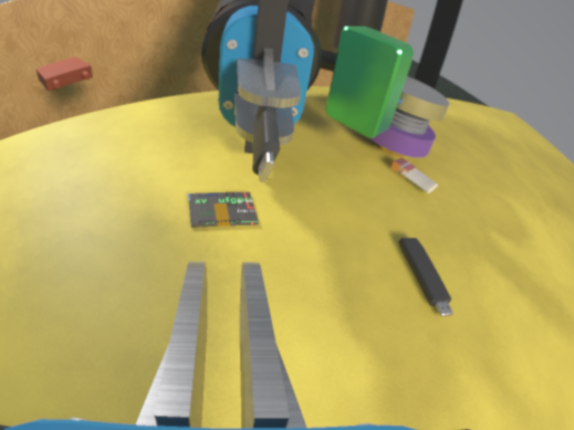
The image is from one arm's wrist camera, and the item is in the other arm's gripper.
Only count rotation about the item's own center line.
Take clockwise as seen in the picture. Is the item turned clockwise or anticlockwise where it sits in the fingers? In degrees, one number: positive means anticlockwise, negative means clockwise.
-15
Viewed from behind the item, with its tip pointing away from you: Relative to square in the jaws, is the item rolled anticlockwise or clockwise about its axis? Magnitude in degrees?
anticlockwise, 15 degrees
